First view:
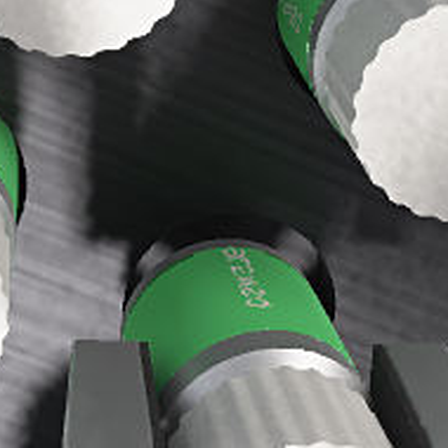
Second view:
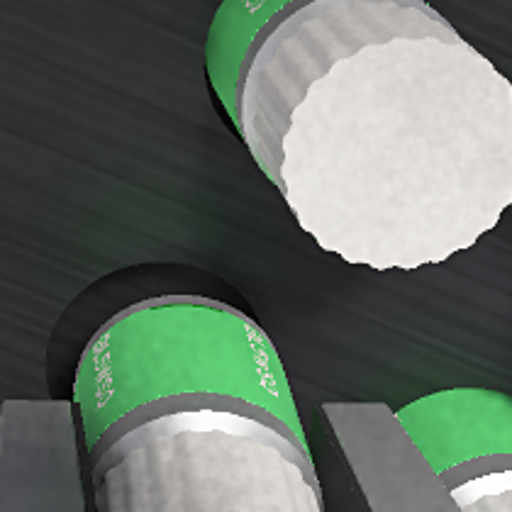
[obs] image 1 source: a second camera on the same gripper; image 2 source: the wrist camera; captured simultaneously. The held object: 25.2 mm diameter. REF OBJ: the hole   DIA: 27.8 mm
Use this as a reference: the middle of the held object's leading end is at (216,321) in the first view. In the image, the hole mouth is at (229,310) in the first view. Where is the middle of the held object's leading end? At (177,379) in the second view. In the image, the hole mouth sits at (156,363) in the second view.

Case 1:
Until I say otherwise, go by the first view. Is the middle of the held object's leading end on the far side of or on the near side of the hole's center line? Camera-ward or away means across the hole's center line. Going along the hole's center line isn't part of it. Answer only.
Near side
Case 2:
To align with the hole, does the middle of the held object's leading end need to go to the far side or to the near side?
Far side
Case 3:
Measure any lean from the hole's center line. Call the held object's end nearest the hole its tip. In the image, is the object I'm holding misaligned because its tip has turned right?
No
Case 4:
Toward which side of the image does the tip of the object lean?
Left
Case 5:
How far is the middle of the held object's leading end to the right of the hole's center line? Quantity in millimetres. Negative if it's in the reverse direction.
-2.0
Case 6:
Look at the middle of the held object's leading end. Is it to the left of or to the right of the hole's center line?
Left
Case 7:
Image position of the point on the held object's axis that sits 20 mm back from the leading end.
(256,424)
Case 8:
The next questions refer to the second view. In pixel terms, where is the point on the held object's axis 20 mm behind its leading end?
(195,488)
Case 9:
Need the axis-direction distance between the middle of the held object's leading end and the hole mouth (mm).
3.0 mm
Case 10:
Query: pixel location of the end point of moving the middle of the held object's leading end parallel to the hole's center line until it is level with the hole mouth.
(173,365)
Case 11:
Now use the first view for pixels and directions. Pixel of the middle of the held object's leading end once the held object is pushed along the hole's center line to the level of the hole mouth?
(212,308)
